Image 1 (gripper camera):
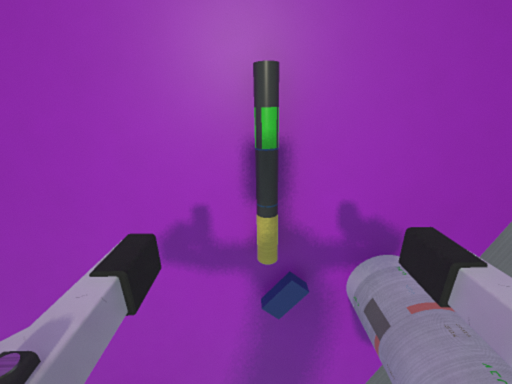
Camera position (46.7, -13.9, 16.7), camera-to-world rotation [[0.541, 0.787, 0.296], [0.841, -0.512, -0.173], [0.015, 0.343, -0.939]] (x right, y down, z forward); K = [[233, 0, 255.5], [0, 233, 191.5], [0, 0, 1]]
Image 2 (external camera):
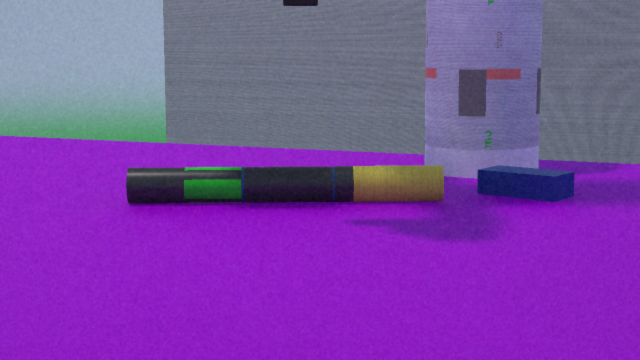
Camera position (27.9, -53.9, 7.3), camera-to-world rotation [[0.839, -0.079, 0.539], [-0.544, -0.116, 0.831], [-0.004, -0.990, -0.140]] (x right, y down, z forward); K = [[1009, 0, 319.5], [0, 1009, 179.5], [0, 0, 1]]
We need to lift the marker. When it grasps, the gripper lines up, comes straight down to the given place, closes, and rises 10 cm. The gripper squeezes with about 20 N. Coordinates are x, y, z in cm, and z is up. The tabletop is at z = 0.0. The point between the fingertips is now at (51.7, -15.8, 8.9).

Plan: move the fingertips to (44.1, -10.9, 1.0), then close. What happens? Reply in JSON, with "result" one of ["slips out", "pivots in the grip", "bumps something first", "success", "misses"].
{"result": "misses"}

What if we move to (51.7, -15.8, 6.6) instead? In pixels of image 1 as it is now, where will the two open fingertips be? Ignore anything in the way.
(177, 223) and (372, 219)

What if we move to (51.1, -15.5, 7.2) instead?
(167, 218) and (379, 213)

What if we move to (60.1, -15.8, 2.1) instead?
(264, 278) and (387, 275)
